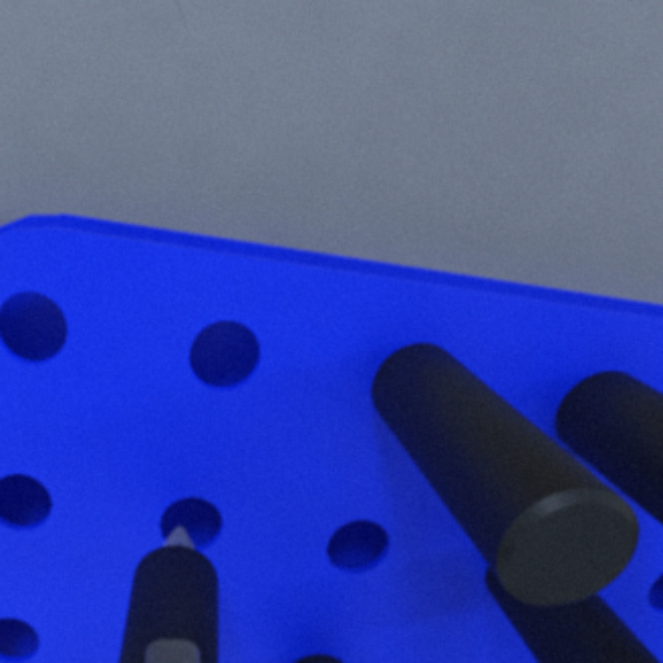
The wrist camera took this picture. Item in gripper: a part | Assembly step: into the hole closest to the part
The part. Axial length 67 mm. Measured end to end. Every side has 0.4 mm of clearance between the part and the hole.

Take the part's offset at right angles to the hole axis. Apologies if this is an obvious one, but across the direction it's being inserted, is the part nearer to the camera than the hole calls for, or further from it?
further
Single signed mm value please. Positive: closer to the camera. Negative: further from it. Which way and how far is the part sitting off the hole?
-1.0
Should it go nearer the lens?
Yes
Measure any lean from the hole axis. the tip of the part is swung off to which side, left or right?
right
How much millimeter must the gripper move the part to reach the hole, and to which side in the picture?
2.0 mm to the right
